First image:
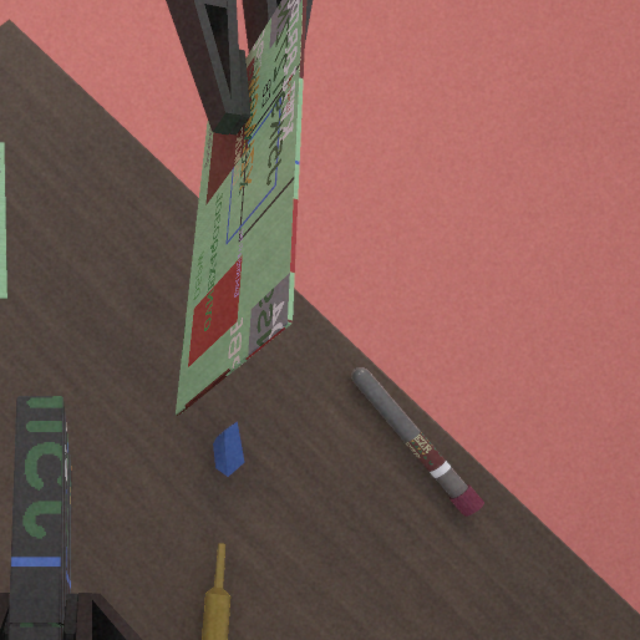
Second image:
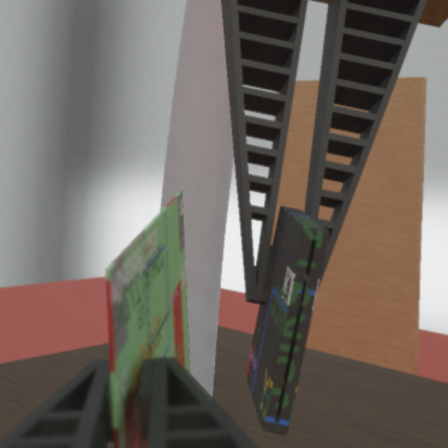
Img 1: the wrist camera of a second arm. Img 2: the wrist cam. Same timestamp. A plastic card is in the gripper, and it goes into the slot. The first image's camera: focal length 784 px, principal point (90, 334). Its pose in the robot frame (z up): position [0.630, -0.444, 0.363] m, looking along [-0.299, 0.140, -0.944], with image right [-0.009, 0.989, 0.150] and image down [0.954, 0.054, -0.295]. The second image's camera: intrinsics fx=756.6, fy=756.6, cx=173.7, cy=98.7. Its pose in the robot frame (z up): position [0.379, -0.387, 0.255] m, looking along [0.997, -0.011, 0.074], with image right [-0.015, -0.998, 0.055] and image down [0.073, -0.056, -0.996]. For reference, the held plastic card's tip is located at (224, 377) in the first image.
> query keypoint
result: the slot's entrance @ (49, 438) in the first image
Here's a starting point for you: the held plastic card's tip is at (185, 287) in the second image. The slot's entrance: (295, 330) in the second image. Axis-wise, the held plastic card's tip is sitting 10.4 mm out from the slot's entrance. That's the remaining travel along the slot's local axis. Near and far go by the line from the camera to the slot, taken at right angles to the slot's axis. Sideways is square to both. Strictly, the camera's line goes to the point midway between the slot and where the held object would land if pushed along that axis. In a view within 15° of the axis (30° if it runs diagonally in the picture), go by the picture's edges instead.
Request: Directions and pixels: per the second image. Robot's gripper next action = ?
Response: Tilt the plastic card's back end 9.4° right, pivoting on its tip. Roll it 14.3° clockwise, as seen from its back end. Move the plastic card 25 mm right and 25 mm away from the camera. Then slide it straight in.
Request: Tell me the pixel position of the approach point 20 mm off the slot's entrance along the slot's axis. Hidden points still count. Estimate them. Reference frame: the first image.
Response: (50, 345)
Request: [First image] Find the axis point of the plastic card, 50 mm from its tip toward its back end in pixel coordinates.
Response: (241, 171)
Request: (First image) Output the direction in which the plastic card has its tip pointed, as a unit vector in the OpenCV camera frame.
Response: [-0.15, 0.90, -0.42]
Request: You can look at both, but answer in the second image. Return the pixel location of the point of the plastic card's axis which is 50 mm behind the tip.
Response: (153, 353)
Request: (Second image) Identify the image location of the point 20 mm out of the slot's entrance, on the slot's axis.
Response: (308, 353)
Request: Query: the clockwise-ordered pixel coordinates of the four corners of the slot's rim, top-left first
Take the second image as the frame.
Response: (311, 242), (315, 243), (279, 419), (275, 418)
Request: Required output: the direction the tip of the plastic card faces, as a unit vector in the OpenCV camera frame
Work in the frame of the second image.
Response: [0.15, -0.03, 0.99]
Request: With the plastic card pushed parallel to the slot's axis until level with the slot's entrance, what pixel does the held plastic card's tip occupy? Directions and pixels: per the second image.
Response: (184, 279)
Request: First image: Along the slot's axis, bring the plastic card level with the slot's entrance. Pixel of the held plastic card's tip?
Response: (228, 428)
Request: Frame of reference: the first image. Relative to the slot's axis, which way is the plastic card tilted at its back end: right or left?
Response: right
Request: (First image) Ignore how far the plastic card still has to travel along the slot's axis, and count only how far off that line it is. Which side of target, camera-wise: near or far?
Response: Near.
